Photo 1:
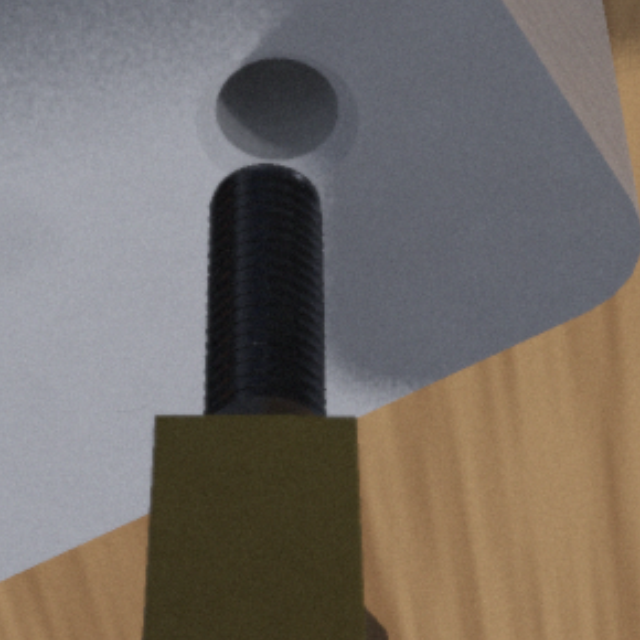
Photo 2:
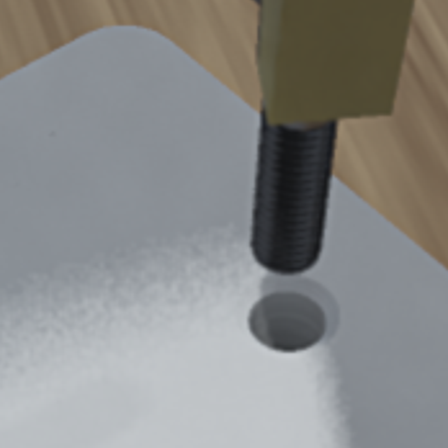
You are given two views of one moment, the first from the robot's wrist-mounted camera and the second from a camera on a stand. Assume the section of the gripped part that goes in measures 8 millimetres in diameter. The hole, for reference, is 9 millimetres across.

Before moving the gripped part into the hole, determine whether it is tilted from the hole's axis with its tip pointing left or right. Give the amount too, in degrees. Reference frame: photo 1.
0°
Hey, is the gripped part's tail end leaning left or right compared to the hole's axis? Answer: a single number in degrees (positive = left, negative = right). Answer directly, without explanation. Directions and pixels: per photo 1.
0
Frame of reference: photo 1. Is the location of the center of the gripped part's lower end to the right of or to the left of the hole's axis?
left
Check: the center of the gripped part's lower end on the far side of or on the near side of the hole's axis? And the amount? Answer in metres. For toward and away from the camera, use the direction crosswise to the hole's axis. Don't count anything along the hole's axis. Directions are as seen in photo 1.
0.000 m
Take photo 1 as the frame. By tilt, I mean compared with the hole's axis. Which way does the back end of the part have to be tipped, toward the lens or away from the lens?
Toward the lens
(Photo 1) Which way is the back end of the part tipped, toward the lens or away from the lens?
Away from the lens
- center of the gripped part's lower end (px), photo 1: (265, 205)
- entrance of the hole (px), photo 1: (277, 121)
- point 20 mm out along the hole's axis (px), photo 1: (277, 294)
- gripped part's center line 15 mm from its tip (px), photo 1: (265, 352)
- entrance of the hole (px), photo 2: (287, 313)
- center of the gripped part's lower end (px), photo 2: (285, 249)
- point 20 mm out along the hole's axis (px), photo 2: (299, 191)
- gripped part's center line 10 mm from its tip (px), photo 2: (292, 188)
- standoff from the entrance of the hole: 0.011 m
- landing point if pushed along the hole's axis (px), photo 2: (280, 311)
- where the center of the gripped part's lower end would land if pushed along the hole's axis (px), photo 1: (266, 117)
